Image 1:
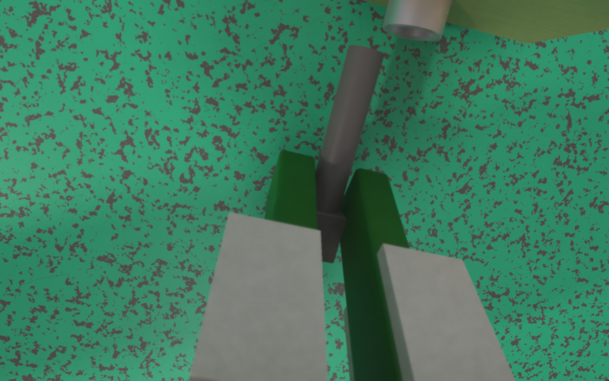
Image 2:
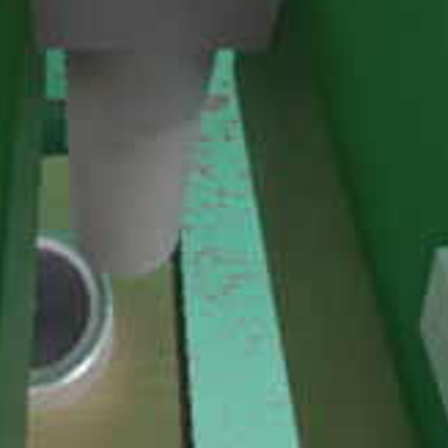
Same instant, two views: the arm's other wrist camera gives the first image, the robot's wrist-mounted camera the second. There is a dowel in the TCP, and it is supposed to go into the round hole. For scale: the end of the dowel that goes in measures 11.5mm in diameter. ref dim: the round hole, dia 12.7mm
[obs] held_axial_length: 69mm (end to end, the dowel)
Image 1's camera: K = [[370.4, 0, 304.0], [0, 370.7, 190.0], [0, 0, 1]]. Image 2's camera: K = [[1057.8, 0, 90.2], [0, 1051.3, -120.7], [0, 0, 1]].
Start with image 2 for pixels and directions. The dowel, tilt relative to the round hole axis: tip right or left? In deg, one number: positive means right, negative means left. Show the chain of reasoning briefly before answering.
Tip at [125, 221]
30 mm back along its center line: [135, 100]
If it were straight, that would be at [119, 99]
The difference has a component of 15.3 px right
At about 12.1 px/mm, that's 15.3 / 12.1 = 1.3 mm
Its rear end leans asin(1.3 / 30) = 2° that way, so its tip points left
Final answer: -2

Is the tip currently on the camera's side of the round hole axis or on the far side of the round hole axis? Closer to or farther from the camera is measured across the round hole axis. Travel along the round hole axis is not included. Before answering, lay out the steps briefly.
Image 2: tip at [125, 221], round hole at [31, 304]
Image 1: tip at [366, 50], round hole at [411, 34]
Let g be the gap along the axis, d the offset away from image 2's camera, and s the offset to the right in image 2
s ≈ 11.4 mm
In image 2 it looks 4.2 mm out along the axis: 0.27 g + 0.95 d - 0.17 s = 4.2
In image 1 it looks 6.7 mm out along the axis: 0.98 g + 0.2 d - 0.03 s = 6.7
Solving: g = 6.2 mm, d = 4.7 mm
Final answer: far side

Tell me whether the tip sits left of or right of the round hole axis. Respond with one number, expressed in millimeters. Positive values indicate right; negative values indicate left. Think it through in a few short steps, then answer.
Tip at [125, 221], round hole at [31, 304]
Gap along the axis ≈ 6.3 mm
Pushed straight in, it lands at [126, 240]
Its miss has a component of 105.6 px right
Scale that way ≈ 9.26 px/mm
Offset = 105.6 / 9.26 = 11.4 mm
Final answer: 11.4
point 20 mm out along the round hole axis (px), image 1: [393, 102]
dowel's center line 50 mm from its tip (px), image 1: [324, 201]
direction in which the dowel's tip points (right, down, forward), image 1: [0.25, -0.94, -0.22]
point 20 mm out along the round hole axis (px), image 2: [11, 245]
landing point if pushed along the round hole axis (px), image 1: [371, 29]

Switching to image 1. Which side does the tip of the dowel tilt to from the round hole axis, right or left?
right
